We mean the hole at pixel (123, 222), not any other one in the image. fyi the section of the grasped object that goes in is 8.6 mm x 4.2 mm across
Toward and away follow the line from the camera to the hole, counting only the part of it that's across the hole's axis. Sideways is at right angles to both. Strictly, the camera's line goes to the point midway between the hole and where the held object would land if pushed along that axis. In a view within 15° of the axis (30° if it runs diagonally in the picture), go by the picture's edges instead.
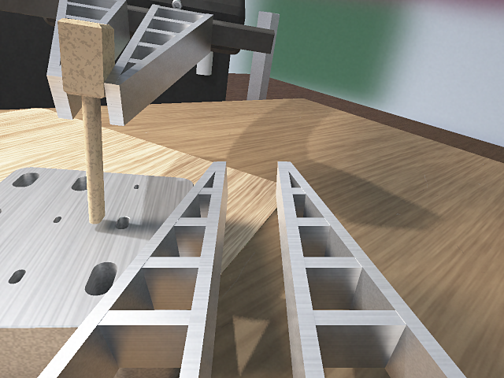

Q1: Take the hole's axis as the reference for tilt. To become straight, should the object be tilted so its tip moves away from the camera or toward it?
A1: It should be tilted so its tip moves away from the camera.
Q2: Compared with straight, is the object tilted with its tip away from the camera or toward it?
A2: It's tilted with its tip toward the camera.
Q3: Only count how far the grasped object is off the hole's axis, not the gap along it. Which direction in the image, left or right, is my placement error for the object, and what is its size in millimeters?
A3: Left, 9.2 mm
